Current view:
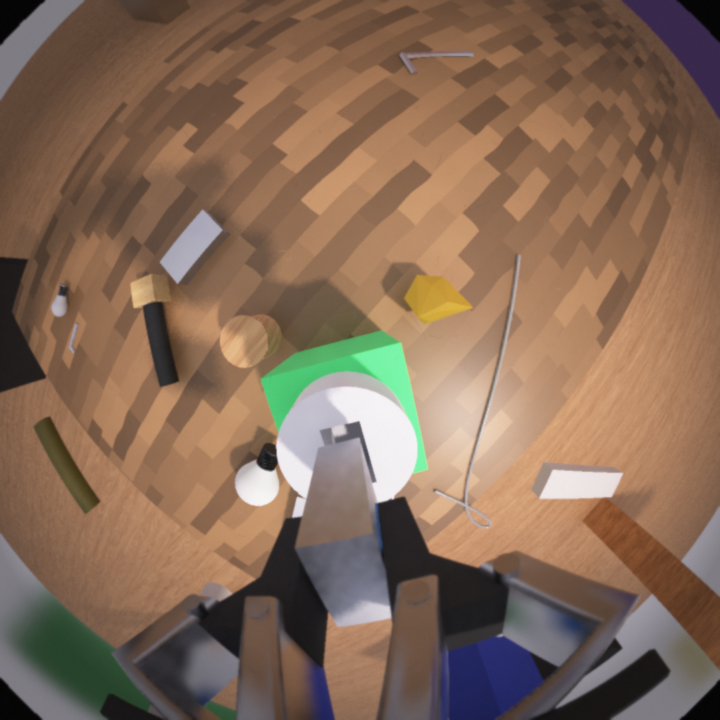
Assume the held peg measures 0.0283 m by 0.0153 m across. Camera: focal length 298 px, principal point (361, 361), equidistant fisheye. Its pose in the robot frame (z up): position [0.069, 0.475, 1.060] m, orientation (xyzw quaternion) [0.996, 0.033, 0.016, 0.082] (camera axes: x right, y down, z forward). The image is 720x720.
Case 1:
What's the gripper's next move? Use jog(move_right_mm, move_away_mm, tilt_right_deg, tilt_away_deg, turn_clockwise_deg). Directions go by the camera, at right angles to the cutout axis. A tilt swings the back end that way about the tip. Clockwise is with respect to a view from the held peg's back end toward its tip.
jog(0.0, -2.3, -1, 5, 0)

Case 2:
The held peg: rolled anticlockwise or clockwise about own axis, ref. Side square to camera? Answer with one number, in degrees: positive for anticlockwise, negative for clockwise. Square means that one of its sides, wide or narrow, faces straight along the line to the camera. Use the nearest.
13.7

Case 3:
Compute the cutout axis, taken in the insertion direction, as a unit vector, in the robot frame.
[0.00, 0.00, -1.00]

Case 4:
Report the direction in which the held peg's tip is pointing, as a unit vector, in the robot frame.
[-0.02, -0.09, -1.00]

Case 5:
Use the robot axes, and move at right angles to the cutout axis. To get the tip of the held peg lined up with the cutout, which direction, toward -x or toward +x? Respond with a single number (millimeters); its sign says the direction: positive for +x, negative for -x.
0
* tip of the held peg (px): (349, 476)
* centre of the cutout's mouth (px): (349, 457)
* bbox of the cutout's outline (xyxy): [319, 420, 377, 490]
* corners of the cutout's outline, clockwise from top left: (319, 430), (359, 420), (377, 482), (339, 490)
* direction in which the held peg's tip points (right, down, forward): [-0.05, -0.08, 1.00]
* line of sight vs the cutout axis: 28.0°
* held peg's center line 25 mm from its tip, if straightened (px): (348, 518)
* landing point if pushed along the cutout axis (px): (349, 462)
